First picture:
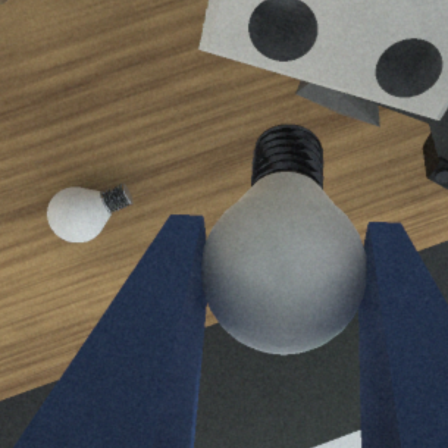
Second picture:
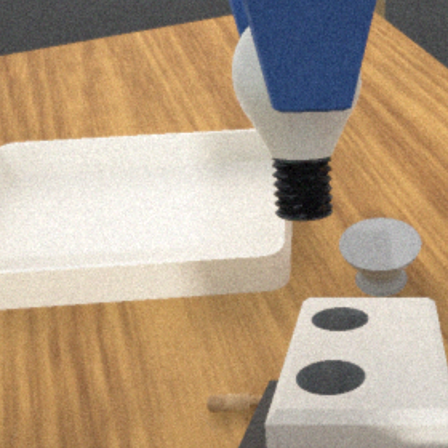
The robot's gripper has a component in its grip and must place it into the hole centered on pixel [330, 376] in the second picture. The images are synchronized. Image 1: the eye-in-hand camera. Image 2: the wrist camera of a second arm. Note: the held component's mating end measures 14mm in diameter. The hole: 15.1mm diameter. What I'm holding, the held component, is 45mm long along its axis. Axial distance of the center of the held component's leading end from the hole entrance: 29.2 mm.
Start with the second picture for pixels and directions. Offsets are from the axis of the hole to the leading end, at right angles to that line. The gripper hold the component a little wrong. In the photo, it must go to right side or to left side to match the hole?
Right side
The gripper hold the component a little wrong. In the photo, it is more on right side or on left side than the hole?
Left side
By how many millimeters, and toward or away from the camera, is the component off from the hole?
26 mm away from the camera.
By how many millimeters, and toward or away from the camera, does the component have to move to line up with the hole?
26 mm toward the camera.
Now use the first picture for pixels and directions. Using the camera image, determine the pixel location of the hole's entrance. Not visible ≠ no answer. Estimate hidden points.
(408, 69)
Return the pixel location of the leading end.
(288, 150)
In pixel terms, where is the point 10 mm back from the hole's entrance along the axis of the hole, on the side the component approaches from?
(413, 96)
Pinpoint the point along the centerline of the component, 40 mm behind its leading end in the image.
(282, 316)
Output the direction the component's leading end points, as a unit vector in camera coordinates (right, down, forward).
[0.03, -0.80, 0.59]
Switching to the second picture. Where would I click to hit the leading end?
(304, 214)
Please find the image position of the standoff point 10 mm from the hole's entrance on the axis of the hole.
(329, 335)
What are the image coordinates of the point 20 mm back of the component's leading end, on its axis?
(300, 127)
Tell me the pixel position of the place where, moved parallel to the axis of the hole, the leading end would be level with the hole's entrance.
(309, 325)
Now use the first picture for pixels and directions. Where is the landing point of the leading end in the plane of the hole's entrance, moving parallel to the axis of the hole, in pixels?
(291, 65)
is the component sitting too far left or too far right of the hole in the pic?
too far left
